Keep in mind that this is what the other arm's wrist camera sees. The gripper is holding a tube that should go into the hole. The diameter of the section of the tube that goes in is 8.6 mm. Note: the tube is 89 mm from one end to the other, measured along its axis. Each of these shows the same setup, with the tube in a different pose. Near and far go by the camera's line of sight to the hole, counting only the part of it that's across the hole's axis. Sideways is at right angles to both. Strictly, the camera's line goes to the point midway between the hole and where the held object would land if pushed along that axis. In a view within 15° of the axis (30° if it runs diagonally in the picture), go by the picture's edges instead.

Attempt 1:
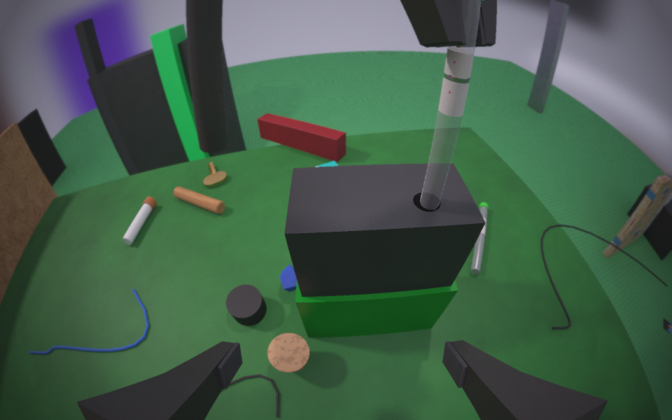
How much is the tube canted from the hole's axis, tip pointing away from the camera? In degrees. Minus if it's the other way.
0
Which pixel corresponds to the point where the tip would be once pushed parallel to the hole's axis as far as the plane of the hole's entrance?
[429, 203]

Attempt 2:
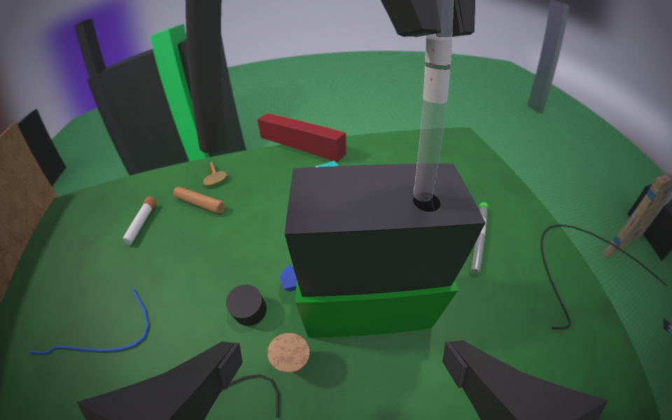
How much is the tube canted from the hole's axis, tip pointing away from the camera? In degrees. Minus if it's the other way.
-3
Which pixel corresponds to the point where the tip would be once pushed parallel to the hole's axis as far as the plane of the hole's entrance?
[421, 199]

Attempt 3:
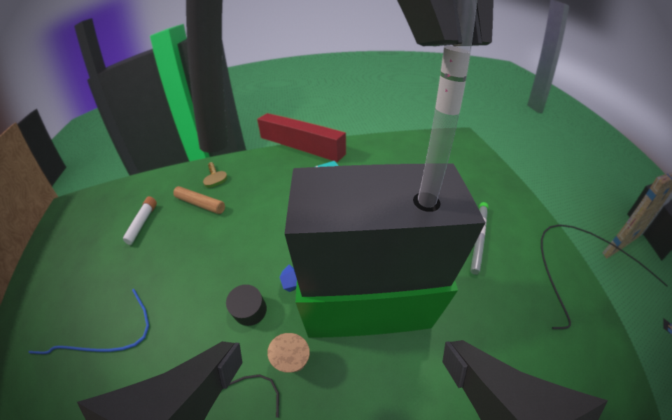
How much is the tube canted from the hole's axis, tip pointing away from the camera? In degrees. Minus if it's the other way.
0
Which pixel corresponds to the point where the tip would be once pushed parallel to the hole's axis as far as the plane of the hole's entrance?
[426, 201]
